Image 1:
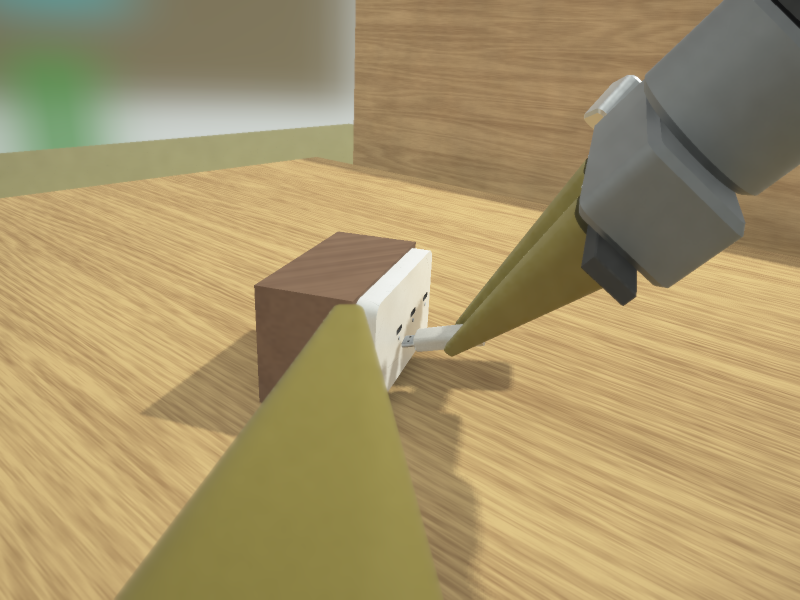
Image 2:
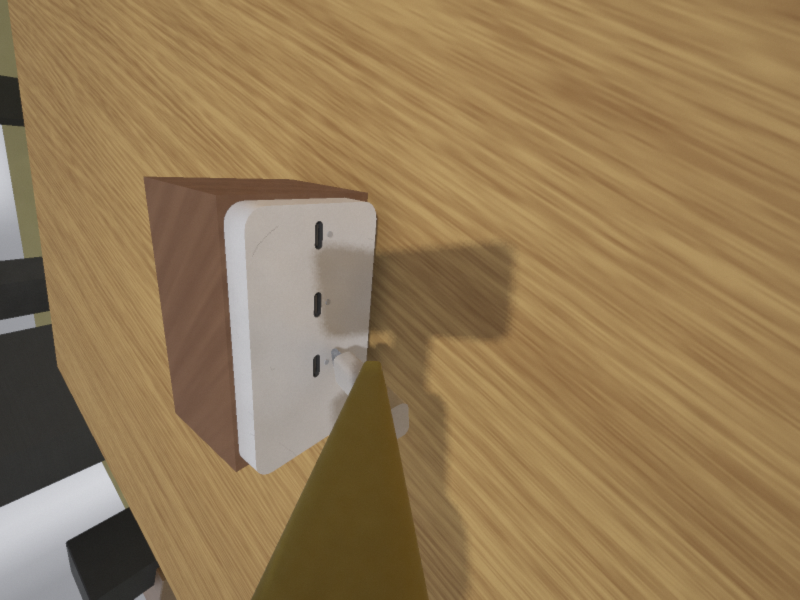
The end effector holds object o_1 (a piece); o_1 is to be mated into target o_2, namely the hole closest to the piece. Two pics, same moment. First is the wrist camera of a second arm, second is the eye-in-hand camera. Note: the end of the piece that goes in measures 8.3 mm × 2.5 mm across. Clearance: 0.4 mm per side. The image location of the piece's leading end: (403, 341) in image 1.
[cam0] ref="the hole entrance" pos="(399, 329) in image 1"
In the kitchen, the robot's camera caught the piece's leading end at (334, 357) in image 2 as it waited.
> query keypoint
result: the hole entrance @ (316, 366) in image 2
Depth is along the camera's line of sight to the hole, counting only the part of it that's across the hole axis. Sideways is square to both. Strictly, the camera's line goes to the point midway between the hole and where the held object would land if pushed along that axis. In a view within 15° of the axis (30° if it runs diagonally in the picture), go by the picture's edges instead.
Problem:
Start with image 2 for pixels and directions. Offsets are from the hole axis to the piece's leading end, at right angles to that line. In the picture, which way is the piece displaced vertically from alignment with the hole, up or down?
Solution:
Up
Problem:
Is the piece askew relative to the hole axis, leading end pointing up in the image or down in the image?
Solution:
up
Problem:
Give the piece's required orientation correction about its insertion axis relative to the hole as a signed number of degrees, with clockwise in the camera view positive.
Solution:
10°
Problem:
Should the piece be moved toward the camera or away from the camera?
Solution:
toward the camera
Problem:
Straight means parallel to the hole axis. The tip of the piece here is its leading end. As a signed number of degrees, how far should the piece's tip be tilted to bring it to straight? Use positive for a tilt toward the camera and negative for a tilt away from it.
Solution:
+12°
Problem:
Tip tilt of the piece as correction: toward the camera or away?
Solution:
As correction, the tip should be tilted 12° toward the camera.
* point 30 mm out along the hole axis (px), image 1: (460, 340)
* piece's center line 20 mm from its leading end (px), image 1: (443, 337)
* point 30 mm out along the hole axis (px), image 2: (380, 403)
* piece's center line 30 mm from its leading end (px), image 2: (379, 403)
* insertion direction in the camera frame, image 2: [-0.78, -0.28, 0.55]
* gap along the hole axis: 2.1 mm
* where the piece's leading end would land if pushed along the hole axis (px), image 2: (330, 355)
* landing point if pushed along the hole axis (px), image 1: (399, 341)
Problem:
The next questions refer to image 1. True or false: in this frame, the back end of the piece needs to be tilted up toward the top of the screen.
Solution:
False
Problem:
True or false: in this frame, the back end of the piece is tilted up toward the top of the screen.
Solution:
True
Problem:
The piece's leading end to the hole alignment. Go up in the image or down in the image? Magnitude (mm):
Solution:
up, 5.3 mm
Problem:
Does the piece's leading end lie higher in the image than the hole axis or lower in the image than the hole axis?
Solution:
lower
